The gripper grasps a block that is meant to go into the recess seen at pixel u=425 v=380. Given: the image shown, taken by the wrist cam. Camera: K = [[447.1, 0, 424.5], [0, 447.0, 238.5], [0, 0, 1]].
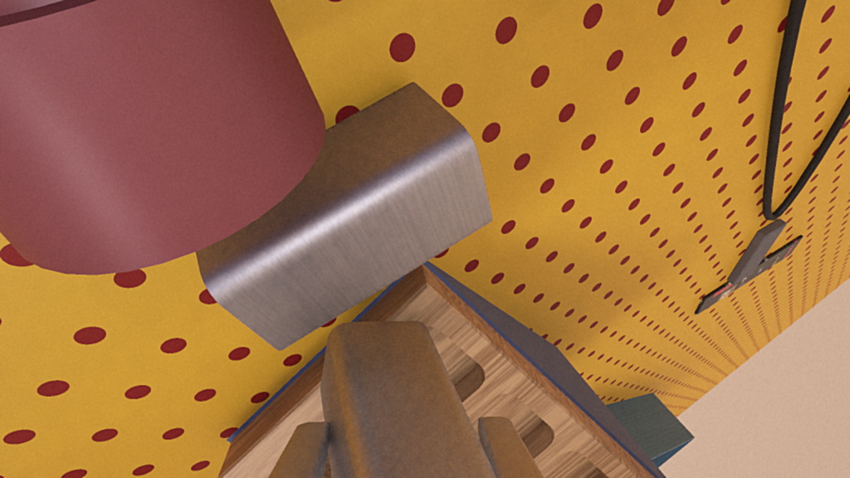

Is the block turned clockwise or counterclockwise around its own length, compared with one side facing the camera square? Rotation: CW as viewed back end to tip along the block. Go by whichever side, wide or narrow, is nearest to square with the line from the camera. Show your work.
Across its tip, its midline runs from (323, 363) to (420, 358)
Square to the camera, that would run from (325, 377) to (421, 345)
So it's rolled about 21° clockwise
Final answer: Clockwise

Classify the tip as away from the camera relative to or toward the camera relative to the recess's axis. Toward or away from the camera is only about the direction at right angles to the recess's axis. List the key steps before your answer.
Tip at (374, 360), recess at (425, 380)
Gap along the axis ≈ 4.1 mm
Pushed straight in, it lands at (374, 351)
Its miss has a component of 35.2 px toward the camera
Scale that way ≈ 3.27 px/mm
Offset = 35.2 / 3.27 = 10.8 mm
Final answer: Toward

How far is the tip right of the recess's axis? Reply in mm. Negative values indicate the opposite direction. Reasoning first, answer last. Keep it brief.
Tip at (374, 360), recess at (425, 380)
Gap along the axis ≈ 4.1 mm
Pushed straight in, it lands at (374, 351)
Its miss has a component of 48.2 px left
Scale that way ≈ 3.86 px/mm
Offset = 48.2 / 3.86 = 12.5 mm
Final answer: -12.5

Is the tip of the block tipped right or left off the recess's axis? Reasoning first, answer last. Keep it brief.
Tip at (374, 360)
30 mm back along its center line: (405, 471)
If it were straight, that would be at (375, 455)
The difference has a component of 27.6 px right
At about 5.39 px/mm, that's 27.6 / 5.39 = 5.1 mm
Its back end leans asin(5.1 / 30) = 10° that way, so its tip points left
Final answer: Left

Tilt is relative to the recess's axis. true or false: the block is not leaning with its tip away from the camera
true

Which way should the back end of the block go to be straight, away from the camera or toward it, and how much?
Toward the camera, 11 degrees.

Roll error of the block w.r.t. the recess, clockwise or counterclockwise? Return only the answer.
Counterclockwise

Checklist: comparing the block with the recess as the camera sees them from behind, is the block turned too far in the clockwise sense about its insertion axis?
No

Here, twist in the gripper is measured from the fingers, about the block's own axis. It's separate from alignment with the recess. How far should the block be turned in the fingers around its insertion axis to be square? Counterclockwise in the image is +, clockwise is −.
12°

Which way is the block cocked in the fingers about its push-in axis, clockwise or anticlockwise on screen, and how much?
clockwise, 12°
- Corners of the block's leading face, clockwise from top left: (329, 322), (431, 320), (411, 393), (318, 400)
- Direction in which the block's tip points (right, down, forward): [-0.29, -0.48, 0.83]
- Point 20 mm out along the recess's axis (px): (436, 435)
